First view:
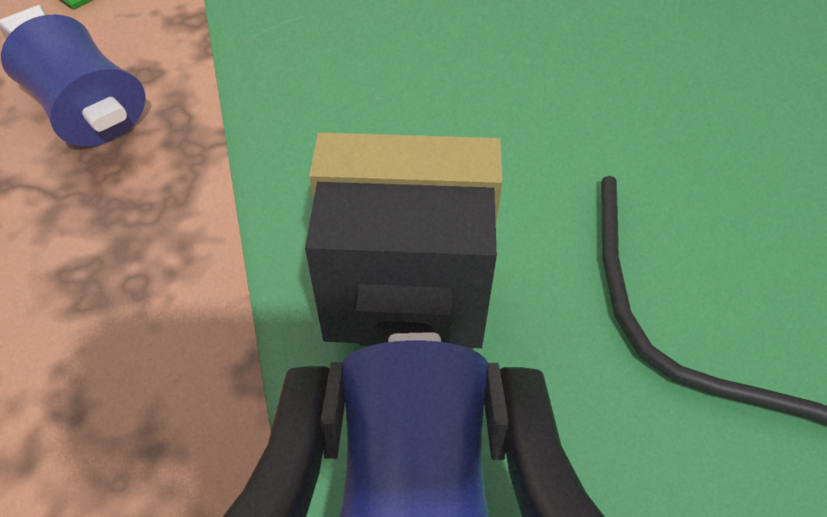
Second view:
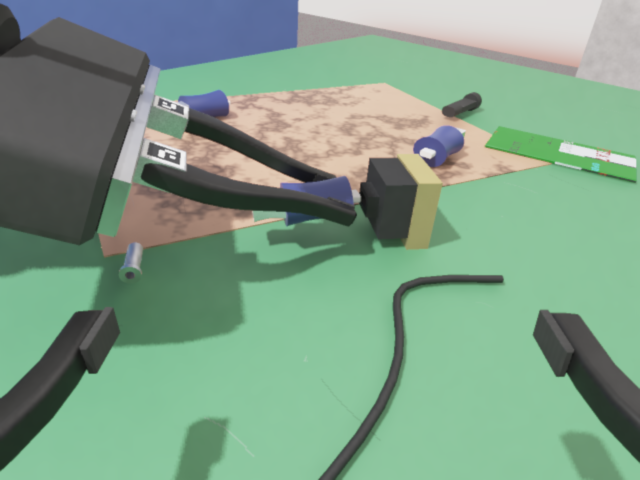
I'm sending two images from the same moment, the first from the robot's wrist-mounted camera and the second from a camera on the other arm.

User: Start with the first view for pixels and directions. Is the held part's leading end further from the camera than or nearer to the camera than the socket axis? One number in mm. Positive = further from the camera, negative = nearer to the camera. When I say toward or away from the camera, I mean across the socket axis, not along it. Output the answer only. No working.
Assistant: -3

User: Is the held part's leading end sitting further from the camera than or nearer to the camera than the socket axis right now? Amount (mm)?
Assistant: nearer, 3 mm

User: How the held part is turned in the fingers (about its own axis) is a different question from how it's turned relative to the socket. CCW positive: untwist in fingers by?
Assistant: -4°

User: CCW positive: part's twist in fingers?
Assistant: +4°

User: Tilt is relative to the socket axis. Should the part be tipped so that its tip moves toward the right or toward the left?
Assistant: Its tip should move toward the right.

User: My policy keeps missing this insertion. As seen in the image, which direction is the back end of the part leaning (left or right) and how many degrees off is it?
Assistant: Right, 3 degrees

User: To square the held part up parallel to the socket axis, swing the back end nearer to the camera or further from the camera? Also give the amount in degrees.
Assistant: nearer, 4 degrees

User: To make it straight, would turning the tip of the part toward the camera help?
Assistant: No

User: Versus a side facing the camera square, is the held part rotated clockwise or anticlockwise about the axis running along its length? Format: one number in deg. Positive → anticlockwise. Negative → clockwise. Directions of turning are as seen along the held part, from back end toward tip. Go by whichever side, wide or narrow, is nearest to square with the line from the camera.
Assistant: 4

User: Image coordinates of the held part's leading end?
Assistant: (414, 338)

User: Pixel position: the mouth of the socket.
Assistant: (403, 330)

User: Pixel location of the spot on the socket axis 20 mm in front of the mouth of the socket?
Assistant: (397, 435)

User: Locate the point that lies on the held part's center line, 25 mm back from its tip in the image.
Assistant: (414, 484)

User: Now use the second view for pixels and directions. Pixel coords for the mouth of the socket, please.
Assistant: (363, 199)

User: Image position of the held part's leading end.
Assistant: (358, 195)

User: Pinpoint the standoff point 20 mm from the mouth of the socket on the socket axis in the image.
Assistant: (324, 200)

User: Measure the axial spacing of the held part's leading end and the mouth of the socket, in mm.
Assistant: 3 mm

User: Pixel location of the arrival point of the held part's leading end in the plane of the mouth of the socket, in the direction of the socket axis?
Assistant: (364, 195)

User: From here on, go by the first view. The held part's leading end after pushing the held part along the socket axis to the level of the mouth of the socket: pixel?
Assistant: (415, 321)
